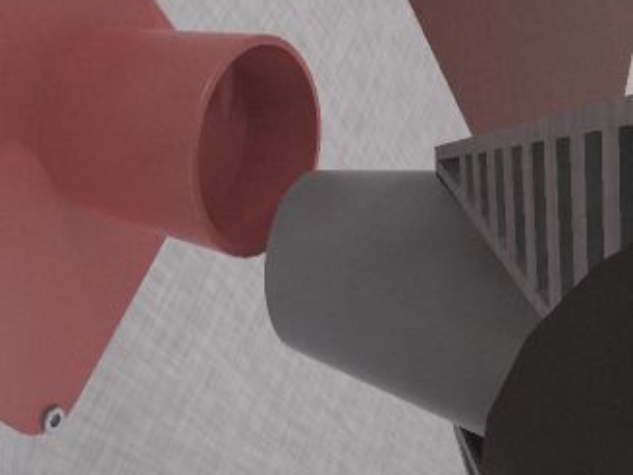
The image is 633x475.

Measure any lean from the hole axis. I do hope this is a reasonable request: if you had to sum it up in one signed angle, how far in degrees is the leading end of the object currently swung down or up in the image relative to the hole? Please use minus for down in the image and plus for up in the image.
-3°
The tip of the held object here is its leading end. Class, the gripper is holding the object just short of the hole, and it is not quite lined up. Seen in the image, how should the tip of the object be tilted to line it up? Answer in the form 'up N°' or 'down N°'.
up 3°
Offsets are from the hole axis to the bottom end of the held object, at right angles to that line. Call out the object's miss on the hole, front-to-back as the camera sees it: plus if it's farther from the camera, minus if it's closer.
+10.3 mm
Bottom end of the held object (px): (314, 258)
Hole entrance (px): (263, 145)
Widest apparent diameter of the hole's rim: 205 px
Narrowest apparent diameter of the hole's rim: 117 px
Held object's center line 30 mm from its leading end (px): (469, 291)
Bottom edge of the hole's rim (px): (243, 248)
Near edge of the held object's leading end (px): (266, 252)
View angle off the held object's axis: 60°
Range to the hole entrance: 14.5 cm
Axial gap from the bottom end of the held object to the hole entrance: 9.6 mm
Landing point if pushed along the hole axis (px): (273, 246)
